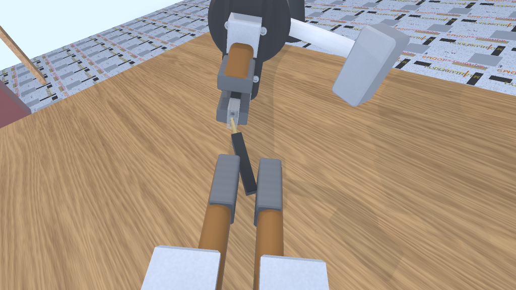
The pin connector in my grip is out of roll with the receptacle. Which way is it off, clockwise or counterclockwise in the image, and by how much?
Counterclockwise, by 8°.
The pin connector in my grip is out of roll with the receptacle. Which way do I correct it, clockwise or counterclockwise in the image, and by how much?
Clockwise, by 8°.
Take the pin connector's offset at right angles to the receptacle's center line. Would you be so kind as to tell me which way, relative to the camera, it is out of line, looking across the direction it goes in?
Toward the camera
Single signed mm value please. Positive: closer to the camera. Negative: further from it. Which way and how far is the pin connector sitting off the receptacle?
2.6
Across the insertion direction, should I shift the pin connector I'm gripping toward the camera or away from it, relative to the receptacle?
I should shift it away from the camera.
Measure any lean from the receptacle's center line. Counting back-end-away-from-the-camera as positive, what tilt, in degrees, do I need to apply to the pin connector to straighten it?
-24 degrees
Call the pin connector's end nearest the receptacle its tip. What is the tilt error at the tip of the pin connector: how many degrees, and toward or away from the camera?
24° toward the camera
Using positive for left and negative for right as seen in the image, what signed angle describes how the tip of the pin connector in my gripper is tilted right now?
24°
